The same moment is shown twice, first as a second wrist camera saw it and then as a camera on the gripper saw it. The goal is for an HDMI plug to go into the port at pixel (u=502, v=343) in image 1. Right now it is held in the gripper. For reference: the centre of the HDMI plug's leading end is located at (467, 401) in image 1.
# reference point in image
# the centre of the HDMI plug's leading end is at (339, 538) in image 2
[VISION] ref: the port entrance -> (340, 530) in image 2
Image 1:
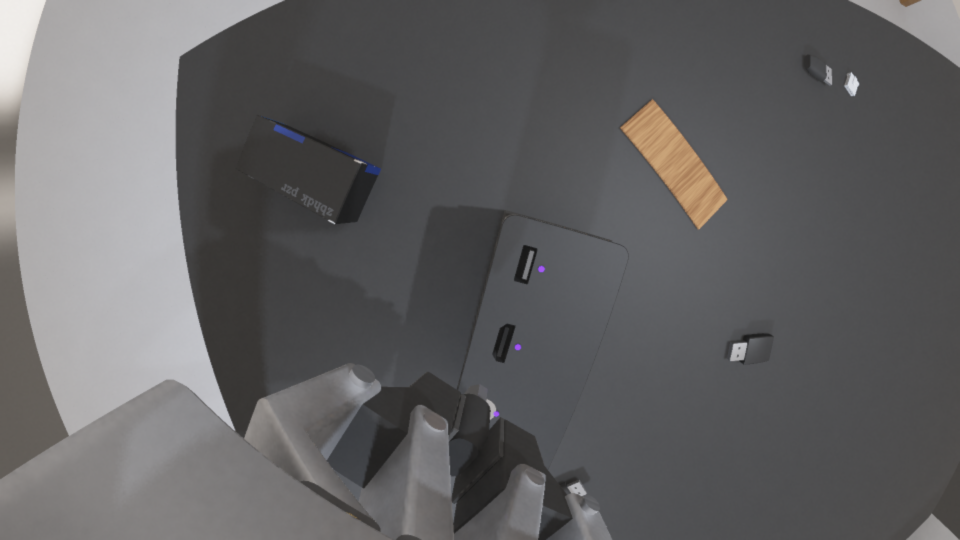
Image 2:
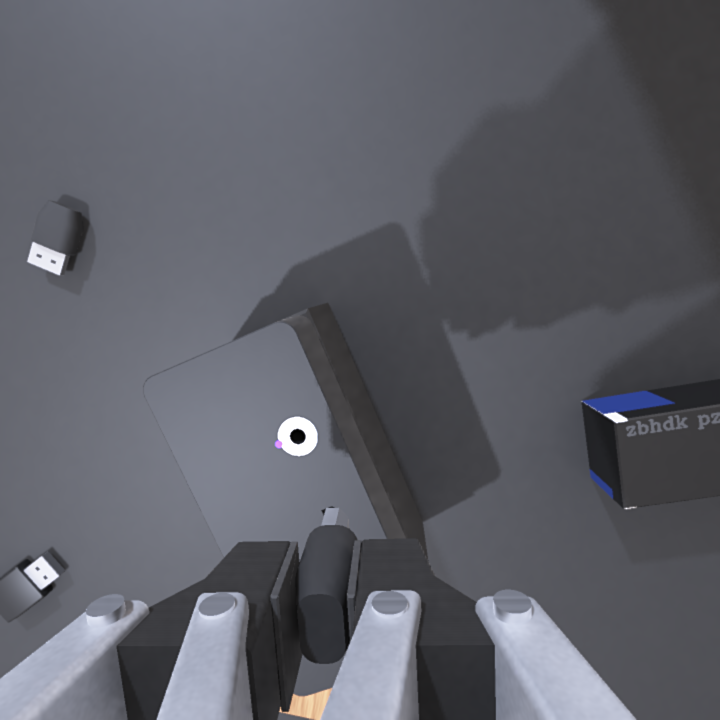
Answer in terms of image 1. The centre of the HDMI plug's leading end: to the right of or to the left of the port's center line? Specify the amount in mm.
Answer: 8.7 mm left

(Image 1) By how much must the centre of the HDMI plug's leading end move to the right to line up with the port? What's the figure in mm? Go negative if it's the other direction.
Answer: +8.7

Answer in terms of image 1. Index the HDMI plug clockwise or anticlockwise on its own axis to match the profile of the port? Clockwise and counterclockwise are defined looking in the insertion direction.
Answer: anticlockwise

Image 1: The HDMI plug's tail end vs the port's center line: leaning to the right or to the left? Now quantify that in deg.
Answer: 0°

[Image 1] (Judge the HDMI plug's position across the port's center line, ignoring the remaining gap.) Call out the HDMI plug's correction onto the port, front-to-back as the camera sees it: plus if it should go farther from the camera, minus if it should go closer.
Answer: -9.5 mm
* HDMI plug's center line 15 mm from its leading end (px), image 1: (461, 430)
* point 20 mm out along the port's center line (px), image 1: (502, 367)
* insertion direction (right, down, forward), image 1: [0.07, -0.16, 0.99]
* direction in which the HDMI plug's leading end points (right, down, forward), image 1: [0.07, -0.16, 0.99]
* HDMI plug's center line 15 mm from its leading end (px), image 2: (330, 583)
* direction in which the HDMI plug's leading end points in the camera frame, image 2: [0.07, -0.16, 0.99]
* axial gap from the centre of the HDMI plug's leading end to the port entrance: 26.2 mm
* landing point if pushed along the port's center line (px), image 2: (349, 486)
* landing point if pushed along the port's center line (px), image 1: (475, 364)

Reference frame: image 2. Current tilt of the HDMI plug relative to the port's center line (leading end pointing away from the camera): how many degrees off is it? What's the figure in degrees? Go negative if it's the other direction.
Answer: 0
